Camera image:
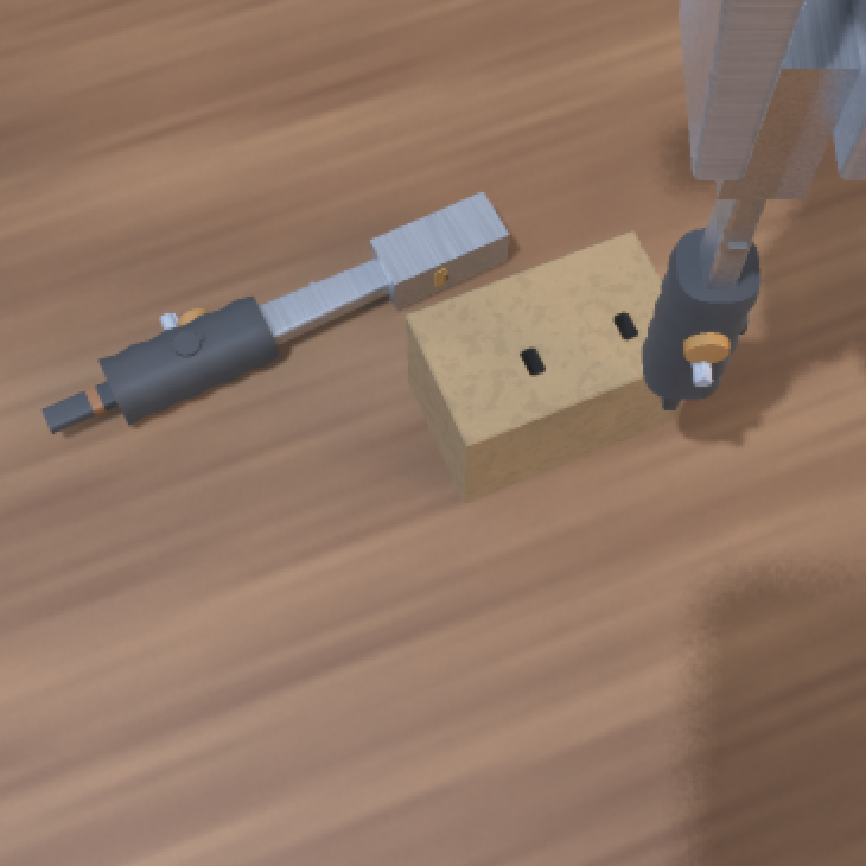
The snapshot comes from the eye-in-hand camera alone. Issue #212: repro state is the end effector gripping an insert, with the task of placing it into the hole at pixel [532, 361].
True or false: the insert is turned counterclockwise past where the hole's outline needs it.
False
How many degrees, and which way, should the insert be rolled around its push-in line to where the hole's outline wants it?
23° counterclockwise.
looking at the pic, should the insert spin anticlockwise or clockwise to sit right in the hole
anticlockwise
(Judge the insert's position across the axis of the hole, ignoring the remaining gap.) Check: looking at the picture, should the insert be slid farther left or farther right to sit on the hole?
Farther left
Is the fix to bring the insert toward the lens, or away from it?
Away from the lens, 1.2 mm.
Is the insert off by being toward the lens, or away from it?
Toward the lens, 1.2 mm.
